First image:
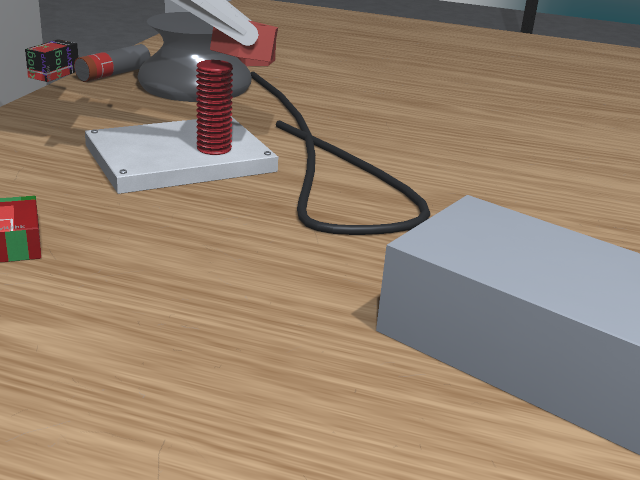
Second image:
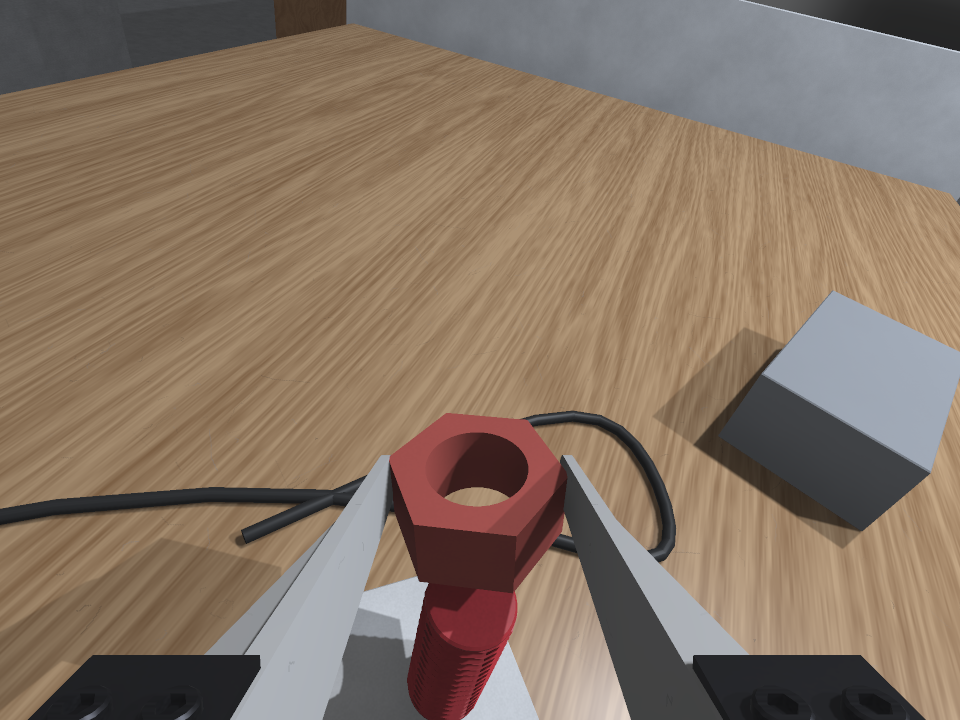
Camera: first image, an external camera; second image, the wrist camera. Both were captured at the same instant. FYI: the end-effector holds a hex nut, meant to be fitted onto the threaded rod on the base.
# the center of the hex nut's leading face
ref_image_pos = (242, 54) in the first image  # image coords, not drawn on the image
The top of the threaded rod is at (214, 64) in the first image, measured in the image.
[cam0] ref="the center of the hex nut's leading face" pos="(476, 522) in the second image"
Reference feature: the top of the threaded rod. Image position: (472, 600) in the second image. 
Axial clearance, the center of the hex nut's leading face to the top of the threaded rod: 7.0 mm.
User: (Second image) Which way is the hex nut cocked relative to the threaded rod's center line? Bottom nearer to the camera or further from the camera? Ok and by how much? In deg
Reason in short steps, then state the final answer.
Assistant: Bottom at (476, 522)
20 mm back along its center line: (476, 467)
If it were straight, that would be at (490, 477)
The difference has a component of 6.2 px further from the camera
At about 3.34 px/mm, that's 6.2 / 3.34 = 1.9 mm
Its rear end leans asin(1.9 / 20) = 5° that way, so its bottom points nearer to the camera
=> Nearer, 5°

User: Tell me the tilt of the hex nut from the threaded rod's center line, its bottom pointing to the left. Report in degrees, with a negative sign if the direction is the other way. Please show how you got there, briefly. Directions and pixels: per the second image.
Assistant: Bottom at (476, 522)
20 mm back along its center line: (476, 467)
If it were straight, that would be at (490, 477)
The difference has a component of 16.1 px to the left
At about 4.16 px/mm, that's 16.1 / 4.16 = 3.9 mm
Its rear end leans asin(3.9 / 20) = 11° that way, so its bottom points to the right
=> -11

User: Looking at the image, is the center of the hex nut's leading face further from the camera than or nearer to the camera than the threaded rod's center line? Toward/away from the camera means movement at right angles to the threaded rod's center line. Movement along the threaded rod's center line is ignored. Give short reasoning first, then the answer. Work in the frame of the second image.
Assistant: The second image: bottom at (476, 522), threaded rod at (472, 600)
The first image: bottom at (242, 54), threaded rod at (214, 64)
Let g be the gap along the axis, d the offset away from the second image's camera, and s the offset to the right in the second image
s ≈ -4.9 mm
In the second image it looks 17.8 mm out along the axis: 0.44 g + 0.9 d + 0.03 s = 17.8
In the first image it looks 6.7 mm out along the axis: 0.96 g - 0.08 d - 0.26 s = 6.7
Solving: g = 7.0 mm, d = 16.5 mm
=> Further
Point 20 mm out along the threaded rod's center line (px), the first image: (214, 33)
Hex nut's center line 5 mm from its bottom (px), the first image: (243, 46)
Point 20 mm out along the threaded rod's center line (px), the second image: (486, 560)
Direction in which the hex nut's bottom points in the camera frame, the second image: [0.00, 0.84, 0.55]
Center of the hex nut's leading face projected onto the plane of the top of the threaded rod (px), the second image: (472, 536)
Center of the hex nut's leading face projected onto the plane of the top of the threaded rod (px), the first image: (241, 65)

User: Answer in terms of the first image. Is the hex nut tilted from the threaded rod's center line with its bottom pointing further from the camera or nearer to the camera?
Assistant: Nearer

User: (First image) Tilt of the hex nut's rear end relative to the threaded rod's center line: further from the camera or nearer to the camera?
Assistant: Further

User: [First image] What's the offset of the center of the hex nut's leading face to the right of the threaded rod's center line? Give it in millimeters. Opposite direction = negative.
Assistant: 17.3
